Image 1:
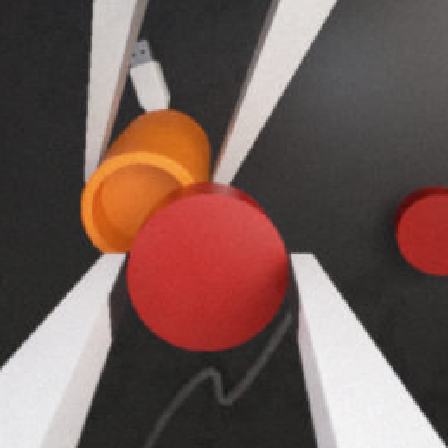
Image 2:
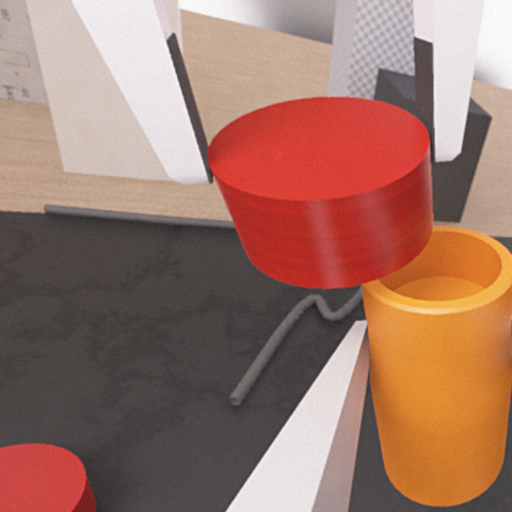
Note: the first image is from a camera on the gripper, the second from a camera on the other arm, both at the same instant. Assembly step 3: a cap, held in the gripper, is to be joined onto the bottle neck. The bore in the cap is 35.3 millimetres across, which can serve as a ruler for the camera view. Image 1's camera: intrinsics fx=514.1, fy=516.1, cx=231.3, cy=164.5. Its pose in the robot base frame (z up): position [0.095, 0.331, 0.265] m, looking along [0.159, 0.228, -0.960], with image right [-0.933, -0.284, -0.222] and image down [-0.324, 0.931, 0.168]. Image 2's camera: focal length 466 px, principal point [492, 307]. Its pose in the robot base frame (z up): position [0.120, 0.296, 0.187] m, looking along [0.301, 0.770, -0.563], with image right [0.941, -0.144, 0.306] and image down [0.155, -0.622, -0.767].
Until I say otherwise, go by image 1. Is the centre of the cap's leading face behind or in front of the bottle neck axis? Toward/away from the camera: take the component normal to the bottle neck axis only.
Behind

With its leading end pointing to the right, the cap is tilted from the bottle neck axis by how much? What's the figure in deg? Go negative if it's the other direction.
-1

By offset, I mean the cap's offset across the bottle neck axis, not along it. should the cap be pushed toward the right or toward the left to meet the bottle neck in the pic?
toward the left

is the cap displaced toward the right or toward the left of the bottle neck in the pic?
toward the right

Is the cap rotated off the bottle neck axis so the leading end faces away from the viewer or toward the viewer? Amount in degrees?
8 deg away

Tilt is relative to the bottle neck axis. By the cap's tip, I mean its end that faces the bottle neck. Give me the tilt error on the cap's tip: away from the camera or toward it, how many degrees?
Away from the camera, 8°
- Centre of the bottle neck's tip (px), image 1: [141, 212]
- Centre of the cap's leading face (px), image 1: [206, 251]
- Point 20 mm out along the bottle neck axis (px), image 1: [130, 239]
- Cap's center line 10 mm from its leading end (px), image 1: [207, 262]
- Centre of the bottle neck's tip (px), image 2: [438, 262]
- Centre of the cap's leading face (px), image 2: [342, 226]
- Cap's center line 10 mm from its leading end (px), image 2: [333, 184]
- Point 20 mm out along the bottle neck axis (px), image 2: [436, 177]
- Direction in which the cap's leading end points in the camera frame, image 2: [-0.06, 0.69, 0.73]
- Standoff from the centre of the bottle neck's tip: 8.1 mm
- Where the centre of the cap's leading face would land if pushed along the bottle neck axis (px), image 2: [347, 258]
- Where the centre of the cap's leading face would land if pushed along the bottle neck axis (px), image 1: [206, 239]
